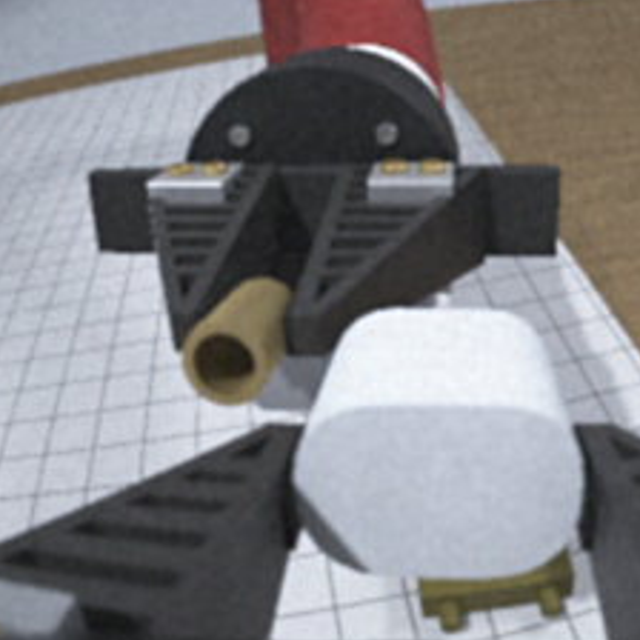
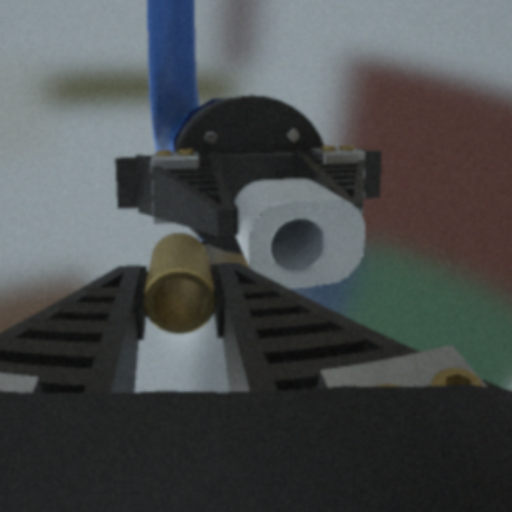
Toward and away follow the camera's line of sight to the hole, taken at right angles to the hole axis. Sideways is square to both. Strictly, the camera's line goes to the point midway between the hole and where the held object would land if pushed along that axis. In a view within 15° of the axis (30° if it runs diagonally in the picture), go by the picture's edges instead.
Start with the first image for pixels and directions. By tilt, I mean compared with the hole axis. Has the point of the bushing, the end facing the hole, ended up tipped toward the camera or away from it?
Toward the camera
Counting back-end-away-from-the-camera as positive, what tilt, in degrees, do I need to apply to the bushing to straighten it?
-2 degrees
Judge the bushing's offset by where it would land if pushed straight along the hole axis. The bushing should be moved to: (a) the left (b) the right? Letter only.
b
